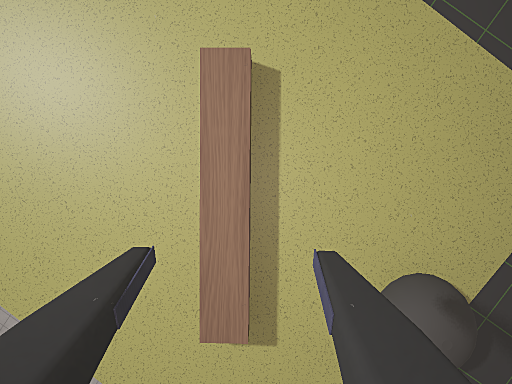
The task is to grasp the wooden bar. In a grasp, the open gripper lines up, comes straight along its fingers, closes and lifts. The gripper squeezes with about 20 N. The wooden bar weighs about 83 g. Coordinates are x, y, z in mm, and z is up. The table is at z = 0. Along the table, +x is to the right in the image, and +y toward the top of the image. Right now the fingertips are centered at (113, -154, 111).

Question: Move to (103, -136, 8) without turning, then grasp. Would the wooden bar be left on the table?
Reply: No

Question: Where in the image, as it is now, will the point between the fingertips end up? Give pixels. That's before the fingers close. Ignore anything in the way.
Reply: (232, 194)

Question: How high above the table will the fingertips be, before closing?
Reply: 8 mm
